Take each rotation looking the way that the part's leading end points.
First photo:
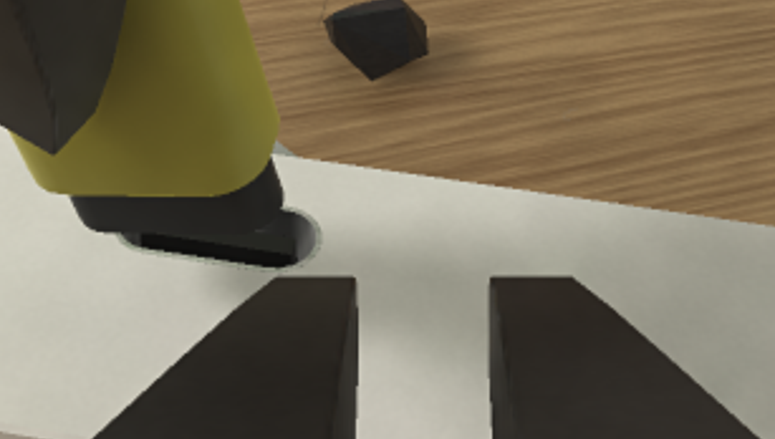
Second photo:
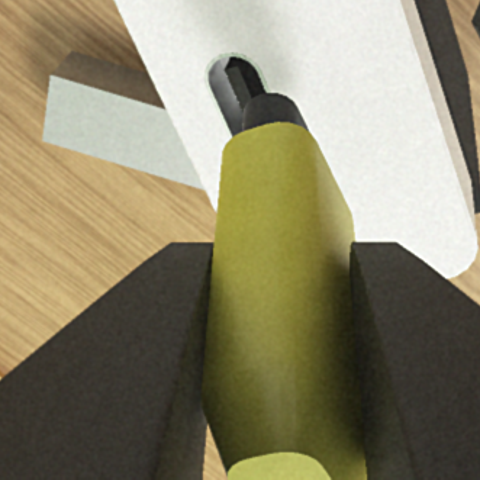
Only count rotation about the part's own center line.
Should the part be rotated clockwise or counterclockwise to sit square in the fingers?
Clockwise
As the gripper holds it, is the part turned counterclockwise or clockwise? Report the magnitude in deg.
Counterclockwise, 21°
